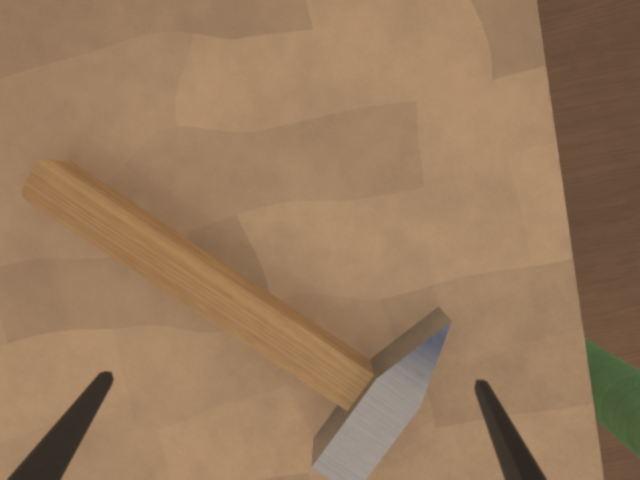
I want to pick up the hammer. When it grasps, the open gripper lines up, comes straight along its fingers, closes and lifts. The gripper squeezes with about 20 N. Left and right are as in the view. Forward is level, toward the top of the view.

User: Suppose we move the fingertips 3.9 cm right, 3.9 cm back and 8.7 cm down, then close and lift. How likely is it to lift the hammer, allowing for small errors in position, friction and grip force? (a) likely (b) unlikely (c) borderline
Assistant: c

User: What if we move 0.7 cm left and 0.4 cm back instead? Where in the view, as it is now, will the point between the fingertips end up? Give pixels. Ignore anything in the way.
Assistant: [269, 391]
